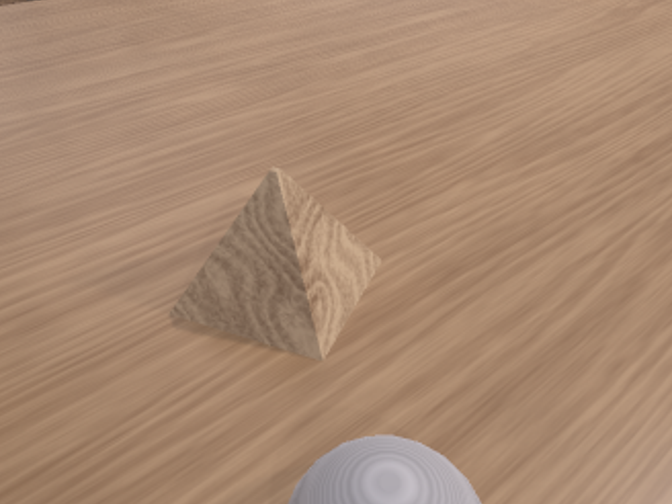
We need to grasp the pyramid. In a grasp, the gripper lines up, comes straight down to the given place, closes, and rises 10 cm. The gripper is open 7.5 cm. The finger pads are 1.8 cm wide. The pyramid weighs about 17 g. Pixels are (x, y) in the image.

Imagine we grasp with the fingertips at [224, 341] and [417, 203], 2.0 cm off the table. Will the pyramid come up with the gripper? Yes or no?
No
